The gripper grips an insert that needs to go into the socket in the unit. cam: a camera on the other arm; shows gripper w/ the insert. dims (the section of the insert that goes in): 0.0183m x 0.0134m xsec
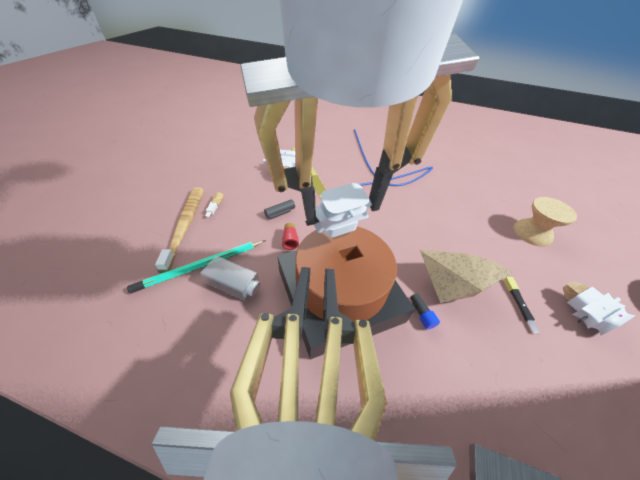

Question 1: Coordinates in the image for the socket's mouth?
[350, 253]
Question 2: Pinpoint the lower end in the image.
[337, 235]
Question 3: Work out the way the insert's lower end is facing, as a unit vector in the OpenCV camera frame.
[-0.06, 0.54, 0.84]
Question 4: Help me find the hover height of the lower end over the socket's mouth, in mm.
11 mm
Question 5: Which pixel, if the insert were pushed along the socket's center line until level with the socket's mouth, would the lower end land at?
[336, 242]
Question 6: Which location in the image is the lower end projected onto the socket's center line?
[352, 245]
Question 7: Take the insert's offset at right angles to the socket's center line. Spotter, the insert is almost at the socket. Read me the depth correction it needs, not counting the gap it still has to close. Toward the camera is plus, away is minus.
+9 mm
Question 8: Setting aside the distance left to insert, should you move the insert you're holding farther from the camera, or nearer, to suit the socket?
Nearer
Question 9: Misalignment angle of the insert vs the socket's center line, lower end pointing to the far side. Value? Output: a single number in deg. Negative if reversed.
8.8
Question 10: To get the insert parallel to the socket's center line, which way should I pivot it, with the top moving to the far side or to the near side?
Far side
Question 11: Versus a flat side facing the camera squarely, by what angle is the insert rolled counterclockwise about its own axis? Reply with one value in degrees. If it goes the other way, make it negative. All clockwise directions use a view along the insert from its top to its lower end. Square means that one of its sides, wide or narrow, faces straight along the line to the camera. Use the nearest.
34.6
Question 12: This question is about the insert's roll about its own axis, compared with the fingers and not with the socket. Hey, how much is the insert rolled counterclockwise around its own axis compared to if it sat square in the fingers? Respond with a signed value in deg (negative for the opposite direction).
8.5
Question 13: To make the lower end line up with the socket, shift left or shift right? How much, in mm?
Right, 15 mm
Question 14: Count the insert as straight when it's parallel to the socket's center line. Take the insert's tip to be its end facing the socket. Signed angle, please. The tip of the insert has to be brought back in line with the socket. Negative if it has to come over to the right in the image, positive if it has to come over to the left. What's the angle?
-2.3°
